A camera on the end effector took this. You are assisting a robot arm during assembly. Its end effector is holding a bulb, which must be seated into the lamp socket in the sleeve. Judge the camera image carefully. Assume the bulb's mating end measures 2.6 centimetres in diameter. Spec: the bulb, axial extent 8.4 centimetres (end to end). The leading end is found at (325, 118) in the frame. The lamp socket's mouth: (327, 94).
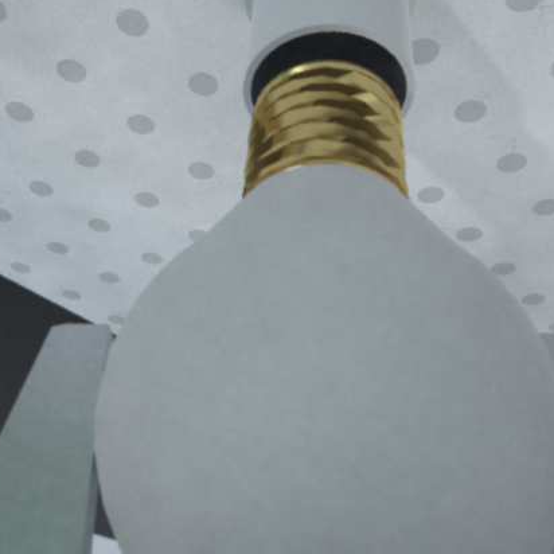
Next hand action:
Tilt the bulb's back end 6.6 degrees away from the viewer, pivoting on its leading end. Shift the bulb 2 mm toward the viewer. Then guide it straight in.
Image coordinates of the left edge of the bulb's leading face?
(257, 119)
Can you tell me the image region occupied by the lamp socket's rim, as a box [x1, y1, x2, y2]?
[250, 31, 406, 147]
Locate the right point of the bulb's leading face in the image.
(394, 118)
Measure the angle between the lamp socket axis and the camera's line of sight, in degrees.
43.0
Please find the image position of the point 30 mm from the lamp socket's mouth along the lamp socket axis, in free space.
(324, 234)
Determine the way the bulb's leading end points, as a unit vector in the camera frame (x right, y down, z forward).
[0.11, -0.75, 0.66]
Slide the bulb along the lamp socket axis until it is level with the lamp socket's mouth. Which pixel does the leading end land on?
(325, 102)
